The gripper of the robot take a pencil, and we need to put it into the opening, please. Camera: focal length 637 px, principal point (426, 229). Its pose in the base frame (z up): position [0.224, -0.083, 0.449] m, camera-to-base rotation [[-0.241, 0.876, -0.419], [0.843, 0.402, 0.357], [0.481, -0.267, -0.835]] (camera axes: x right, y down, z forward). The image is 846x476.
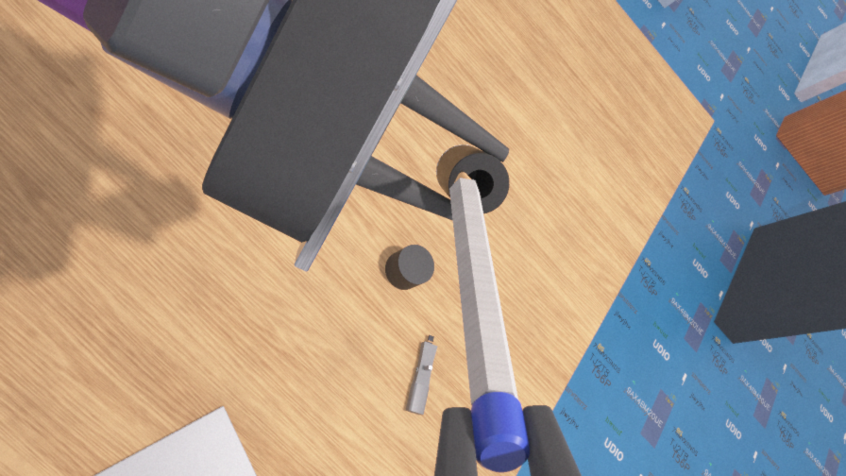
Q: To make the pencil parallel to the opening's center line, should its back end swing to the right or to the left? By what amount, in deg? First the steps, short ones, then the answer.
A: Leading end at (461, 171)
50 mm back along its center line: (471, 239)
If it were straight, that would be at (487, 191)
The difference has a component of 13.6 px to the left
At about 3.23 px/mm, that's 13.6 / 3.23 = 4.2 mm
Its back end leans asin(4.2 / 50) = 5° that way, so its leading end points to the right
Answer: 5° right

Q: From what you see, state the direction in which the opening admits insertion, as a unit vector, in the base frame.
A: [-0.57, 0.18, -0.81]

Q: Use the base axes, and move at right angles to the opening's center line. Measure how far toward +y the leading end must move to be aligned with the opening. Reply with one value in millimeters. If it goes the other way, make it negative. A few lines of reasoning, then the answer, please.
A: Move to the right ≈ 7.6 mm, along [-0.30, 0.87, 0.40]
Move toward the bottom of the picture ≈ 5.5 mm, along [0.77, 0.47, -0.44]
y: 7.6 × 0.87 + 5.5 × 0.47 = 9.2 mm
Answer: +9.2

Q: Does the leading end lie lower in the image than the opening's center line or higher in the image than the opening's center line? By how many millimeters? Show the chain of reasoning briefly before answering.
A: Leading end at (461, 171), opening at (479, 184)
Gap along the axis ≈ 3.9 mm
Pushed straight in, it lands at (460, 170)
Its miss has a component of 14.1 px toward the top of the picture
Scale that way ≈ 2.58 px/mm
Offset = 14.1 / 2.58 = 5.5 mm
Answer: 5.5 mm higher

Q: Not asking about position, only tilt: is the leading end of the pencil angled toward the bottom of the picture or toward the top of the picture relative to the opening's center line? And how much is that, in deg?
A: 18° up
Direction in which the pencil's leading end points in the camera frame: [-0.01, -0.50, 0.87]
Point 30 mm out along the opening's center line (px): (495, 196)
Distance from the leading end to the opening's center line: 9.3 mm
